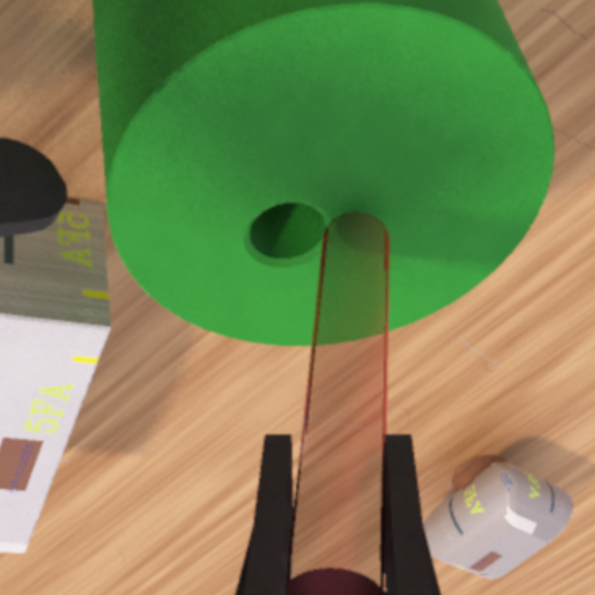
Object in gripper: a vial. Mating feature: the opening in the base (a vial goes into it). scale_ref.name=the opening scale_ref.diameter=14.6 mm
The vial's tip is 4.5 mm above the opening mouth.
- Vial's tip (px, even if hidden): (356, 239)
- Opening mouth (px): (288, 235)
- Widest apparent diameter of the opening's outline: 77 px
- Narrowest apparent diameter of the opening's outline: 55 px
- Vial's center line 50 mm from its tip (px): (346, 402)
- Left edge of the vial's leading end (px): (326, 243)
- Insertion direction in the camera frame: [-0.18, -0.65, 0.74]
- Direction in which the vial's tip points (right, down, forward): [0.04, -0.46, 0.89]
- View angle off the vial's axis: 30°
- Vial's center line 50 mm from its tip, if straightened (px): (414, 455)
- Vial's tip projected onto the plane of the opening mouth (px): (352, 222)
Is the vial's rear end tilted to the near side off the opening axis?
Yes
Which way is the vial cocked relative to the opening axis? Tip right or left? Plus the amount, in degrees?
Right, 10°
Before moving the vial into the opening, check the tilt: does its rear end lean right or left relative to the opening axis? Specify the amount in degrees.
Left, 10°
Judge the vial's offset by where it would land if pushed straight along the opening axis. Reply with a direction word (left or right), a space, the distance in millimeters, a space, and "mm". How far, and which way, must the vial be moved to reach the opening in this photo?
left 12.2 mm
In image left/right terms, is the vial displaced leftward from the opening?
No
